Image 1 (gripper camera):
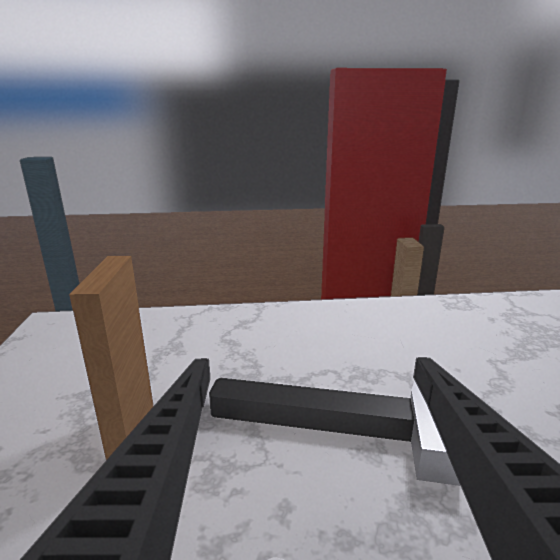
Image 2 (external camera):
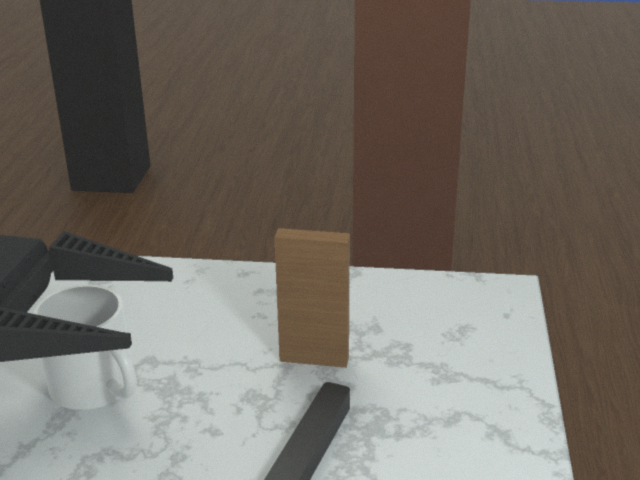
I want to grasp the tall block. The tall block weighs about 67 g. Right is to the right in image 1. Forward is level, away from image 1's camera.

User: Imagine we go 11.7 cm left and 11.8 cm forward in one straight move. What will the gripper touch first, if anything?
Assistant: The tall block
